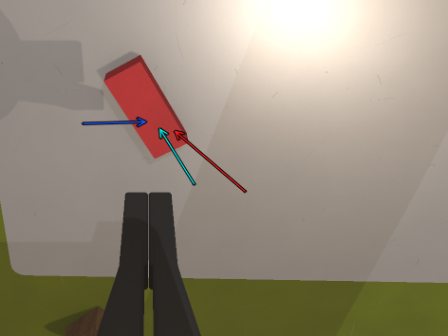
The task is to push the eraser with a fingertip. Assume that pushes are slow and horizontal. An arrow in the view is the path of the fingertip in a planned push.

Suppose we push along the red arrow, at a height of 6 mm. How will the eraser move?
It slides along with almost no turn.
